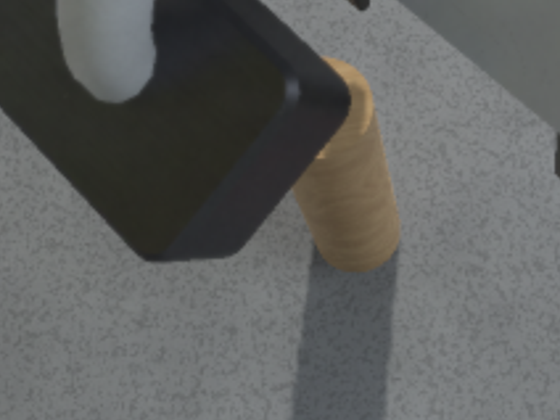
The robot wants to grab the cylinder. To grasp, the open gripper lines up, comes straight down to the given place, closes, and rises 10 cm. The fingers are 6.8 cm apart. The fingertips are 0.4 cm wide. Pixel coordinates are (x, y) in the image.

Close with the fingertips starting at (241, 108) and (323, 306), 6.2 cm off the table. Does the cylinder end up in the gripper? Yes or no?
No
